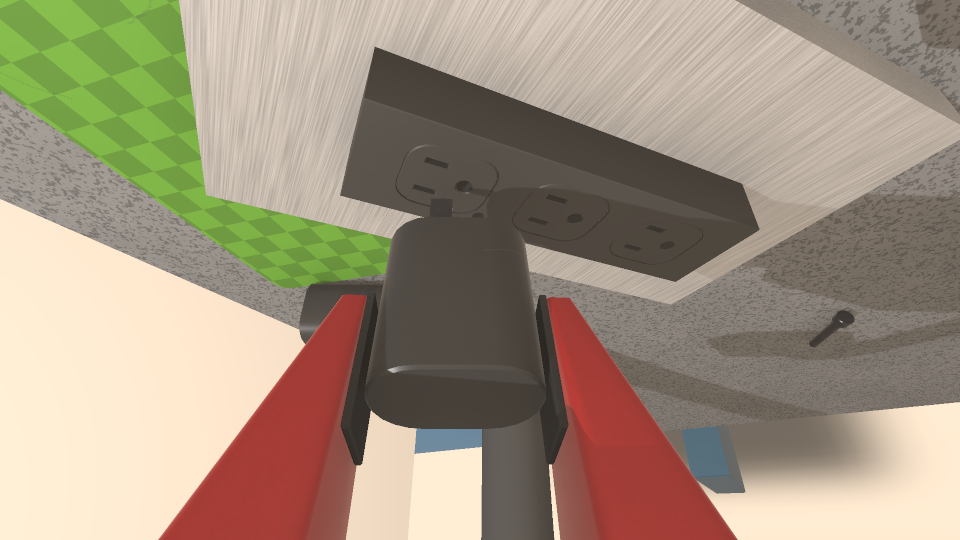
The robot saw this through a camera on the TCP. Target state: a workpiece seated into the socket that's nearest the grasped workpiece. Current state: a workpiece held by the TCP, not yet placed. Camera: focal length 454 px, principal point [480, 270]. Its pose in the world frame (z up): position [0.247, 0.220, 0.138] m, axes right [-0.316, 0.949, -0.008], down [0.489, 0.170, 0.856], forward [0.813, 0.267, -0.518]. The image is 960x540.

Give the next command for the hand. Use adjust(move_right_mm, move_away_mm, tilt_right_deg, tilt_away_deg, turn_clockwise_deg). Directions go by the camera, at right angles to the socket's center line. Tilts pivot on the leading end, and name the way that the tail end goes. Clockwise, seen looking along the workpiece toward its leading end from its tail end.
adjust(-4.3, -4.2, -1, 15, 20)

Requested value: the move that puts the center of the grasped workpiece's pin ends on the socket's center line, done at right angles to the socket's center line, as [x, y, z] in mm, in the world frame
[-3.0, -5.2, 0.0]

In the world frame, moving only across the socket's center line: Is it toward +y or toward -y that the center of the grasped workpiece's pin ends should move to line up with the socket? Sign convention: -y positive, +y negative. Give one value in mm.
+5.2

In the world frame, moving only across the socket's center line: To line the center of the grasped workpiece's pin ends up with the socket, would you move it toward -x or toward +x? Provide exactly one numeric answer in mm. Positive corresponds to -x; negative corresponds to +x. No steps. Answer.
+3.0

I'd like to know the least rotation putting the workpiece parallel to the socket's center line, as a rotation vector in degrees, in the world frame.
[-3, 14, 0]
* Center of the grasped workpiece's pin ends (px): [458, 217]
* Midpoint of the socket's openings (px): [446, 182]
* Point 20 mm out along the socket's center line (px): [443, 235]
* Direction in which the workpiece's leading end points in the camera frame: [-0.02, -0.70, 0.72]
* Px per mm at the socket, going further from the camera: 2.2
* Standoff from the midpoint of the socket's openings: 10.1 mm
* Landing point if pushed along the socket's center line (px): [459, 192]
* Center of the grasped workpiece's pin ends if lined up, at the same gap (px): [445, 208]
